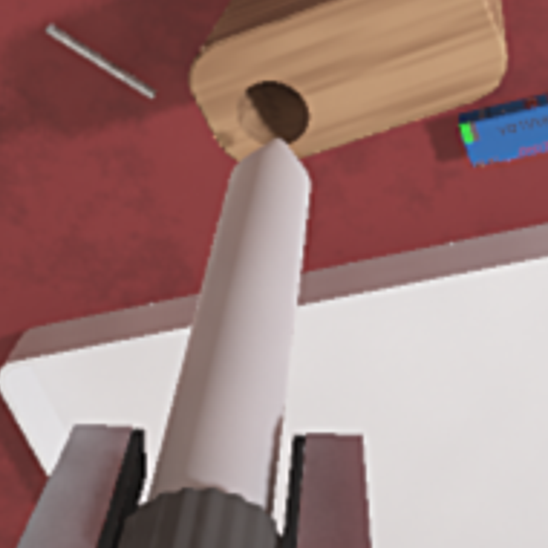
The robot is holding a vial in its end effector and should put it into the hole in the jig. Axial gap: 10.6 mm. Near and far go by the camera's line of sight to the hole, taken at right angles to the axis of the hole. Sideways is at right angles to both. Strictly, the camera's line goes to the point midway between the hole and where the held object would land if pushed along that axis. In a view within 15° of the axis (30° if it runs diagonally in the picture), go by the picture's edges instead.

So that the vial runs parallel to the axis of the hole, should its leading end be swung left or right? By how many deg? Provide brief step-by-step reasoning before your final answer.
Leading end at [277, 146]
50 mm back along its center line: [250, 289]
If it were straight, that would be at [226, 287]
The difference has a component of 22.7 px right
At about 5.36 px/mm, that's 22.7 / 5.36 = 4.2 mm
Its rear end leans asin(4.2 / 50) = 5° that way, so its leading end points left
Answer: 5° right
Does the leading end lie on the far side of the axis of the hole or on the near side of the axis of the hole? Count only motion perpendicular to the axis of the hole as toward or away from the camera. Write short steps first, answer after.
Leading end at [277, 146], hole at [272, 114]
Gap along the axis ≈ 10.6 mm
Pushed straight in, it lands at [285, 124]
Its miss has a component of 5.2 px to the far side
Scale that way ≈ 3.49 px/mm
Offset = 5.2 / 3.49 = 1.5 mm
Answer: far side
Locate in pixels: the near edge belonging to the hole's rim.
[284, 83]
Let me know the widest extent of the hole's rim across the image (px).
75
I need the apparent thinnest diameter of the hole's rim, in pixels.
64
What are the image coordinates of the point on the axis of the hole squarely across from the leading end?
[264, 136]
